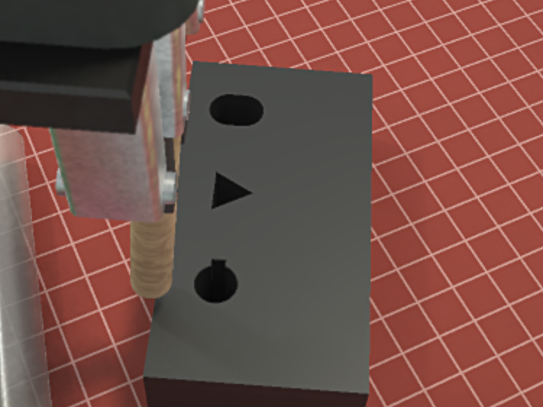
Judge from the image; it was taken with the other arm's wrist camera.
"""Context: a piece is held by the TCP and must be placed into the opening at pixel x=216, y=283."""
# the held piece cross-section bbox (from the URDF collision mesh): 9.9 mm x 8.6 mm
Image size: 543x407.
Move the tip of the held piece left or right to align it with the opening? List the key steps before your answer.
Leading end at (151, 280), opening at (216, 283)
Gap along the axis ≈ 7.9 mm
Pushed straight in, it lands at (153, 298)
Its miss has a component of 63.3 px left
Scale that way ≈ 4.65 px/mm
Offset = 63.3 / 4.65 = 13.6 mm
Final answer: Right

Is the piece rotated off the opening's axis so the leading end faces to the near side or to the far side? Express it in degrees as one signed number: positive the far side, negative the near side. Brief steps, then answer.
If it were straight, the piece would be seen about 30° from end-on
It's seen about 29° from end-on
Its top leans 30 - 29 = 1° to the near side, so its leading end points to the far side
Final answer: 1

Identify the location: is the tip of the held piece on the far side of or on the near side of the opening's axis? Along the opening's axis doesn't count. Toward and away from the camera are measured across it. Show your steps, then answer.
Leading end at (151, 280), opening at (216, 283)
Gap along the axis ≈ 7.9 mm
Pushed straight in, it lands at (153, 298)
Its miss has a component of 9.4 px to the near side
Scale that way ≈ 4.11 px/mm
Offset = 9.4 / 4.11 = 2.3 mm
Final answer: Near side

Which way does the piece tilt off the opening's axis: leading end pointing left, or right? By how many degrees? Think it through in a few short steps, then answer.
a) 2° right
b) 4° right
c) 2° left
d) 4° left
Leading end at (151, 280)
20 mm back along its center line: (152, 229)
If it were straight, that would be at (145, 229)
The difference has a component of 7.7 px right
At about 5.22 px/mm, that's 7.7 / 5.22 = 1.5 mm
Its top leans asin(1.5 / 20) = 4° that way, so its leading end points left
Final answer: d

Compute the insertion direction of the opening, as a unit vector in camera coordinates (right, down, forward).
[-0.05, 0.62, 0.78]

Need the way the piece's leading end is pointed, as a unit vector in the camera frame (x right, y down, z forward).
[-0.12, 0.61, 0.78]

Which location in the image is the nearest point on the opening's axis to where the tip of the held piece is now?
(215, 265)
